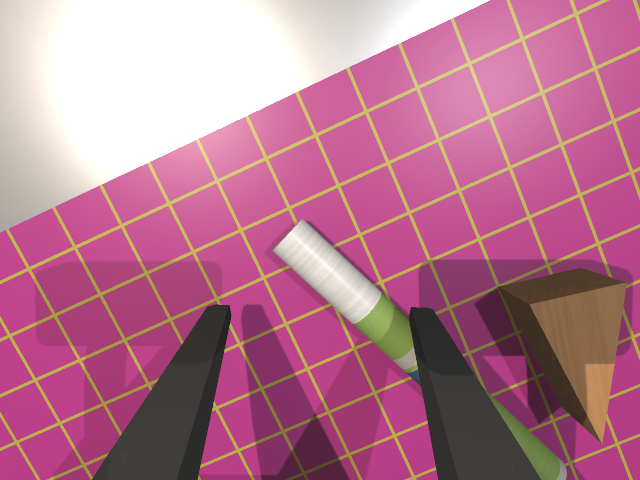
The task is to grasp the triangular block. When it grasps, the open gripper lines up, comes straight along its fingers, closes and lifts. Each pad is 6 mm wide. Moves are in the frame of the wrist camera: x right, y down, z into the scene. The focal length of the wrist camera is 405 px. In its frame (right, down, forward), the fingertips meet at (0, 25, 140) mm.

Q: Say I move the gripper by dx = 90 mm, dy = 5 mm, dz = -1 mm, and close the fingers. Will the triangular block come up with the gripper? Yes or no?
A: Yes
